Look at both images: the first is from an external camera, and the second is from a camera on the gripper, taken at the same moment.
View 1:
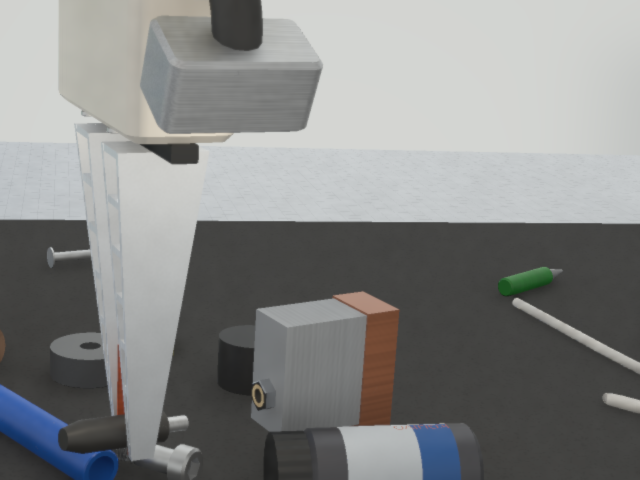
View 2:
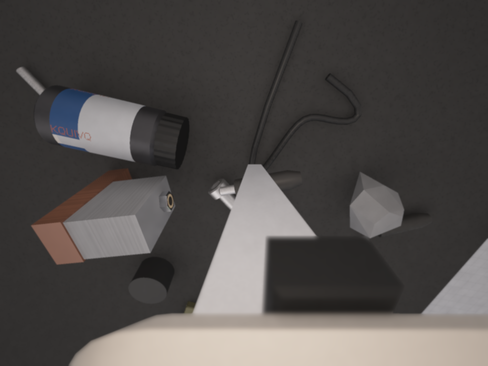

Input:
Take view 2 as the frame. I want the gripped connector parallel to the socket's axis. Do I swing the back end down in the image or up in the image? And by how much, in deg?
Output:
3° down
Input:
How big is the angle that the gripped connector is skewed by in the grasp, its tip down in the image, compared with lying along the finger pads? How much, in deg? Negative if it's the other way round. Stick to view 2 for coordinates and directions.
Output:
14
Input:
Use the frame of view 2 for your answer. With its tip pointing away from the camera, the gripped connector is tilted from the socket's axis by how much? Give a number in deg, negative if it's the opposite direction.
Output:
8
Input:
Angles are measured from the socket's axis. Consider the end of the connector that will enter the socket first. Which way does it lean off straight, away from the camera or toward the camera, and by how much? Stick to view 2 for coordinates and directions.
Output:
Away from the camera, 8°
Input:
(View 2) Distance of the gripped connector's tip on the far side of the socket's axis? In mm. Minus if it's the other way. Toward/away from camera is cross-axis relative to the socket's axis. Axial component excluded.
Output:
5.1
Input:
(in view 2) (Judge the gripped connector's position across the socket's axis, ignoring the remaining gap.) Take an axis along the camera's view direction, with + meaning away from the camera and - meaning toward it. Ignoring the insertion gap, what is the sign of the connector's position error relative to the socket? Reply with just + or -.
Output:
+
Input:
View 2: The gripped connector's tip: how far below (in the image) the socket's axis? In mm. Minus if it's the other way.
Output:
-2.4
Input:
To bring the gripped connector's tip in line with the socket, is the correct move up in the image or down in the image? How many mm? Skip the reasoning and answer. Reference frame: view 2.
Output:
2.4 mm down
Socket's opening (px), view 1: [258, 395]
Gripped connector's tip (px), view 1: [186, 422]
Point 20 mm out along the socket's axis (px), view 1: [211, 404]
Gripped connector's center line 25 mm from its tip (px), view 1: [127, 430]
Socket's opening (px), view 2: [170, 200]
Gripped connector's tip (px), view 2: [219, 191]
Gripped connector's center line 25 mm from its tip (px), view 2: [259, 185]
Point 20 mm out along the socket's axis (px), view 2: [202, 197]
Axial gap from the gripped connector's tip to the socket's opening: 30.0 mm
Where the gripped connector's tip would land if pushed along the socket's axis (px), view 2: [173, 196]
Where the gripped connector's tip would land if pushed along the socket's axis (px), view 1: [257, 409]
